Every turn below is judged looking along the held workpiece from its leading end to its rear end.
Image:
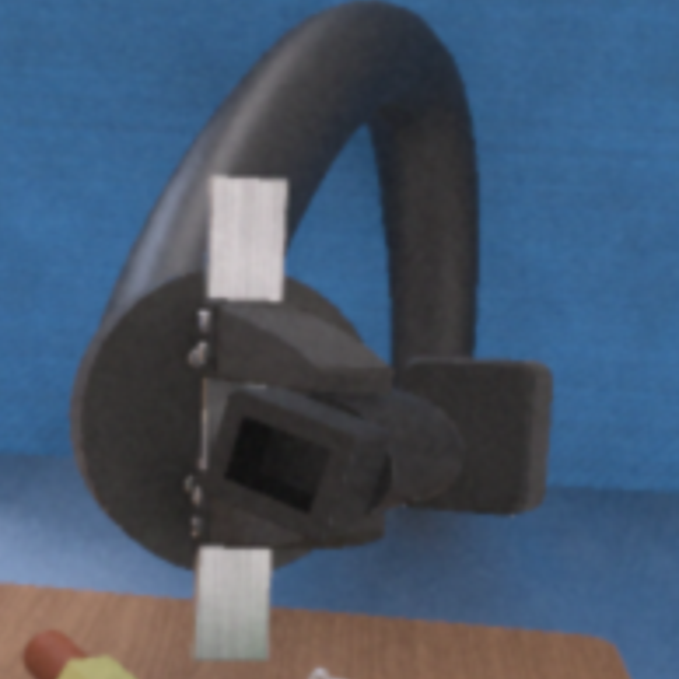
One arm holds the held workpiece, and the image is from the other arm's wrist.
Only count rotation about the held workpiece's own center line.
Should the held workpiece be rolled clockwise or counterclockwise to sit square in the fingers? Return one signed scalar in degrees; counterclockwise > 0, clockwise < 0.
17
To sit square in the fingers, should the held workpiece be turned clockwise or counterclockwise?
Counterclockwise
